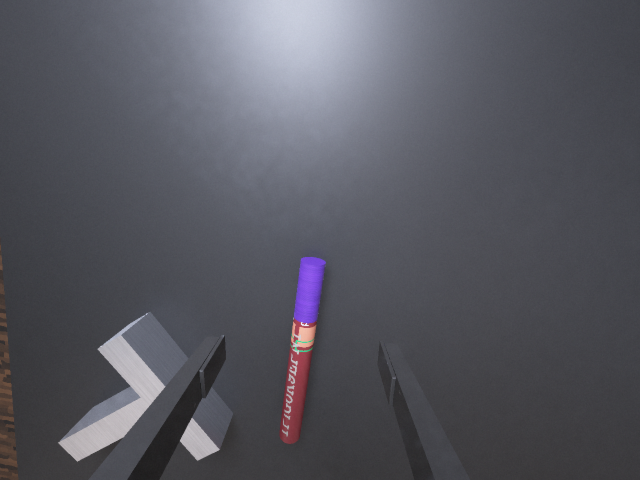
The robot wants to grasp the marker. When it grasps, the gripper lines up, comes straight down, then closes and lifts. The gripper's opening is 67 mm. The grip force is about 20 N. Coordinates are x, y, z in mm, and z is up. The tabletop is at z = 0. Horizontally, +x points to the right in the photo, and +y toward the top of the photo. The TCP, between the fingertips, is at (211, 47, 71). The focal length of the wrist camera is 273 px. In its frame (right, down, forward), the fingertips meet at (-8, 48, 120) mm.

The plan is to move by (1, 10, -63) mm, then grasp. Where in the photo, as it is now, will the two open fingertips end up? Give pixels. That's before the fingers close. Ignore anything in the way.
(259, 274) and (362, 278)

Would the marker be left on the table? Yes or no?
No
